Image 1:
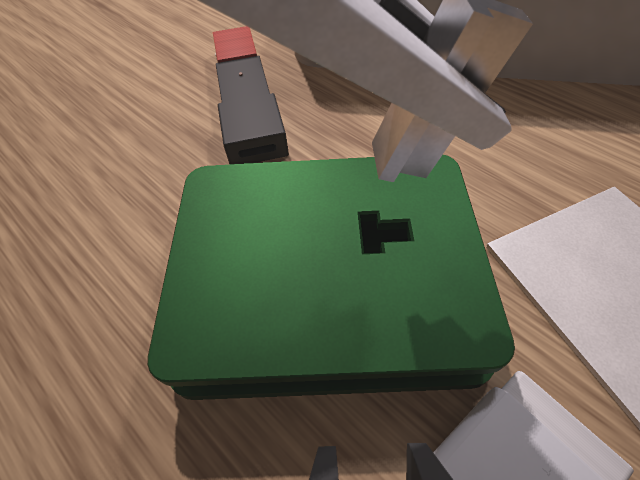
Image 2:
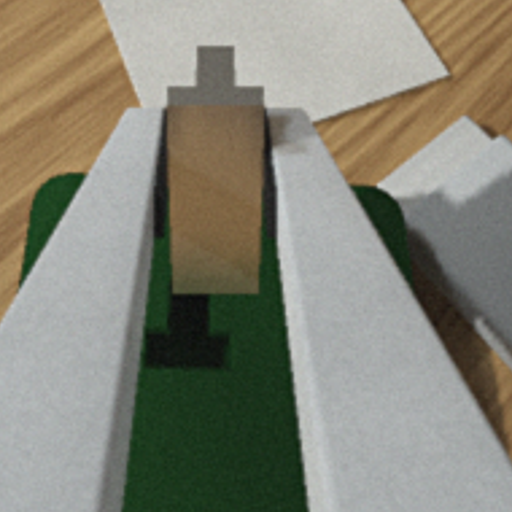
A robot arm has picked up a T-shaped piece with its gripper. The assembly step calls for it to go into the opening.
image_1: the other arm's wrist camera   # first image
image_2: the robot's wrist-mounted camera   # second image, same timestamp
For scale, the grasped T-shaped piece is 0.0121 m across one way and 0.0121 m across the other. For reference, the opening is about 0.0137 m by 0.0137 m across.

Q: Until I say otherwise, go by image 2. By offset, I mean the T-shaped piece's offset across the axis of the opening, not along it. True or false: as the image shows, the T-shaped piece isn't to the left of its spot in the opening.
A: True
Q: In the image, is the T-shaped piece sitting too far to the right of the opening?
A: Yes
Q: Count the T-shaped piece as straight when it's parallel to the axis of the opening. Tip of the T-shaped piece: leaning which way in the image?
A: Right
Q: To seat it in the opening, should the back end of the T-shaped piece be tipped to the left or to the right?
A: right
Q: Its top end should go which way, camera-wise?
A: Toward the camera.
